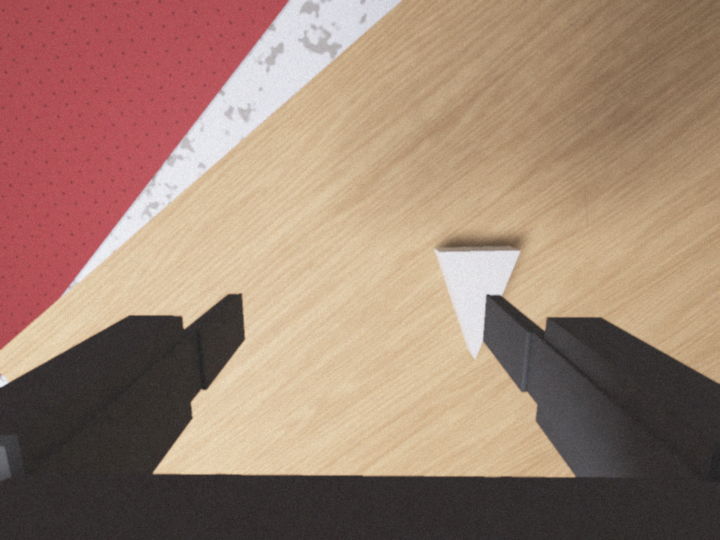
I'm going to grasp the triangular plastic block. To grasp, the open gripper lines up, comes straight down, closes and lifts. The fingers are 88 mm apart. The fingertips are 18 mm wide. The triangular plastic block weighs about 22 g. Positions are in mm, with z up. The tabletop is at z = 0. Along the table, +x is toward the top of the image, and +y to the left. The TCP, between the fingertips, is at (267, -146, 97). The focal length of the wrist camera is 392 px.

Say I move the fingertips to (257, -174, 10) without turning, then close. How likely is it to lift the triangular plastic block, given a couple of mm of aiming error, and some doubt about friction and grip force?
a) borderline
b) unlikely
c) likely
b
